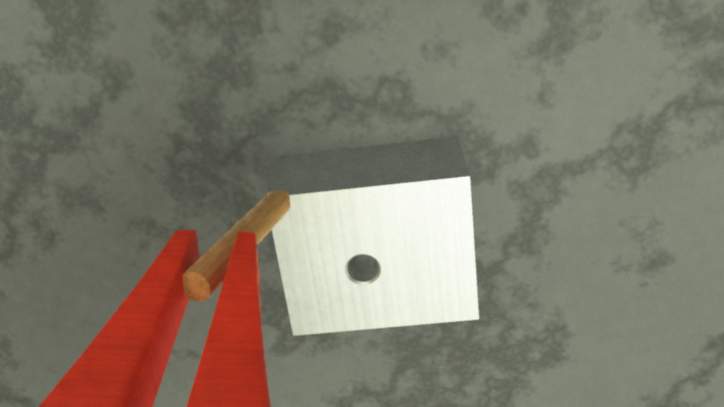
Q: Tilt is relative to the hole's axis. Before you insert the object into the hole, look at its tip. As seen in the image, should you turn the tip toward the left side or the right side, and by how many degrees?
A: The left side, 15 degrees
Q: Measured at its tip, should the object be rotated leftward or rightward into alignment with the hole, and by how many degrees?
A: Leftward, 15°
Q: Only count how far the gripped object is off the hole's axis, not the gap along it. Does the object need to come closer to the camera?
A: No.
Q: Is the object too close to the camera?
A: Yes.
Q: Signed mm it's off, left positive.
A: 21 mm
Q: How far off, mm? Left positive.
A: 21 mm
